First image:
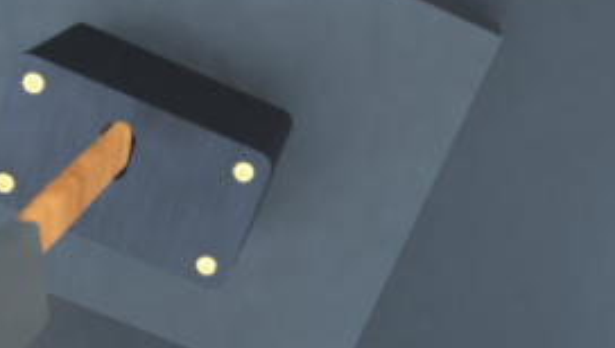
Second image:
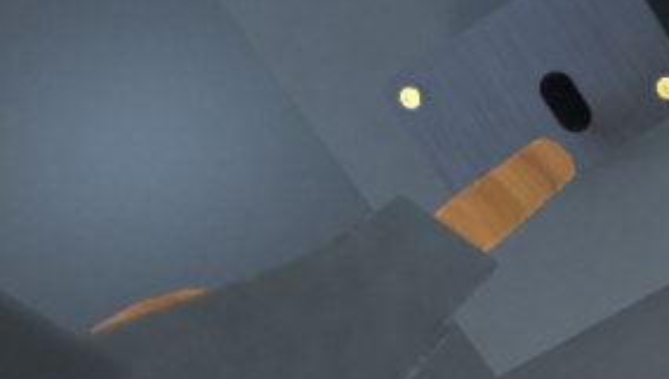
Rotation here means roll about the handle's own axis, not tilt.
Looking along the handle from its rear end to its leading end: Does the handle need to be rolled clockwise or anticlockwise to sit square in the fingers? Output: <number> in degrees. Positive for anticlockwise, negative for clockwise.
+11

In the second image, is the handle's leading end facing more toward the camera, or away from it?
away
